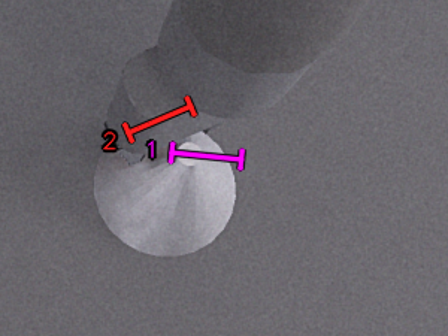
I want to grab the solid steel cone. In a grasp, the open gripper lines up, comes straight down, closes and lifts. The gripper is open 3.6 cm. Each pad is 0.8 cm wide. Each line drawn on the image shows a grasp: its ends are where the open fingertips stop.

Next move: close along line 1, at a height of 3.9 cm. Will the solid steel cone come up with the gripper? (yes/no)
no
